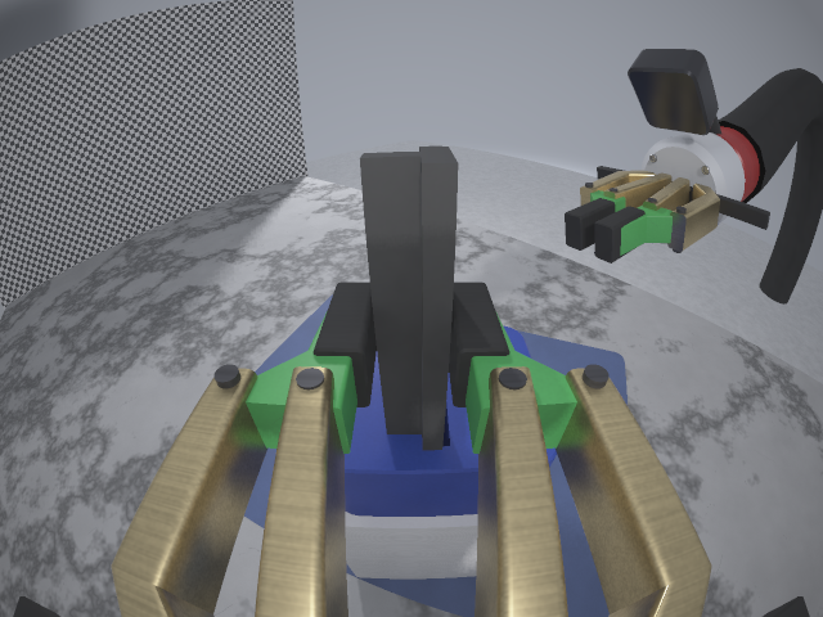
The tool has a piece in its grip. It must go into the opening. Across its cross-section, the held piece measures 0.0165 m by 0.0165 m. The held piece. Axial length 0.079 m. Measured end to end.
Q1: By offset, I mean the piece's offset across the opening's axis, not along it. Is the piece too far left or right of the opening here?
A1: left
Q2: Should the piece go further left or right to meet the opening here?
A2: right
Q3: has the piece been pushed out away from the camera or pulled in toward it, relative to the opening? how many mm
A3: pulled in toward the camera, 2.5 mm
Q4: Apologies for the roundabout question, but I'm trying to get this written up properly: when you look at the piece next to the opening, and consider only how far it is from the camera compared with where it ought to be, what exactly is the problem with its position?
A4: It's too close to the camera
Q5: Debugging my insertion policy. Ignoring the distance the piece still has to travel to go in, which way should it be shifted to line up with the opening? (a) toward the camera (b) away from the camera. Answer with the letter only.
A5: b
